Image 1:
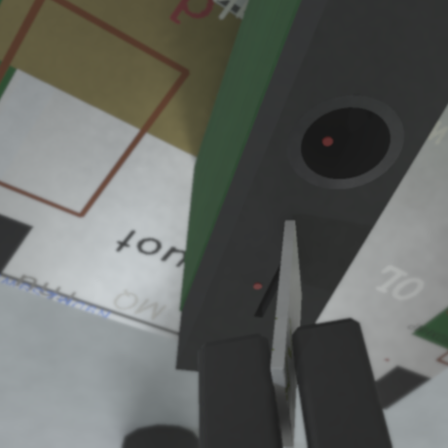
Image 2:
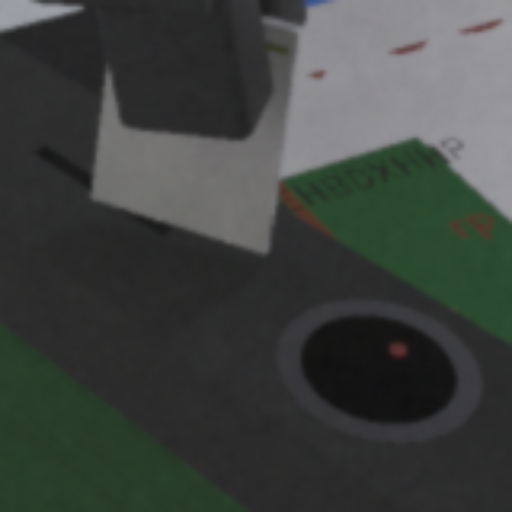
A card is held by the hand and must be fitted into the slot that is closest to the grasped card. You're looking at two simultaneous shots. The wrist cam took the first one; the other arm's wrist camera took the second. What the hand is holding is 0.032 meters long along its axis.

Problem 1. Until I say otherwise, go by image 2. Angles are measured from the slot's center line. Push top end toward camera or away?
toward
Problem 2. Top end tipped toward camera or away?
away
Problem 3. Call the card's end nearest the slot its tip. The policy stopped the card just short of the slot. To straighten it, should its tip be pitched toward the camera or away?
Its tip should be pitched away from the camera.
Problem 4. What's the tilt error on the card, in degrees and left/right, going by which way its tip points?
6° left
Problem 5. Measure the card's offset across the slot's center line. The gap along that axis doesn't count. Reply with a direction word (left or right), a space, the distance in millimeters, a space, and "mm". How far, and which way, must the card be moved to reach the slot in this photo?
left 10.4 mm
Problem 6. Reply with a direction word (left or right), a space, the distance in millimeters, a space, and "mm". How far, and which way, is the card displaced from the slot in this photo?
right 10.4 mm
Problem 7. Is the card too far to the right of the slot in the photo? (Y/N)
Y
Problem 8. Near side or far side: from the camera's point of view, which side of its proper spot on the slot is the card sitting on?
Near side
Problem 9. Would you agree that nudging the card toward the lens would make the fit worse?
Yes
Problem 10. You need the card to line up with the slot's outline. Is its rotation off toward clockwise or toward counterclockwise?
It's off toward counterclockwise.
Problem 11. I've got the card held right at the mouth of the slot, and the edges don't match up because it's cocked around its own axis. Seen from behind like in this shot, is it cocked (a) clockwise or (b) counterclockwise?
b
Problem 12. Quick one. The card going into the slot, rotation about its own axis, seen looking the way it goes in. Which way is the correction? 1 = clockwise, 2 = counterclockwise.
1
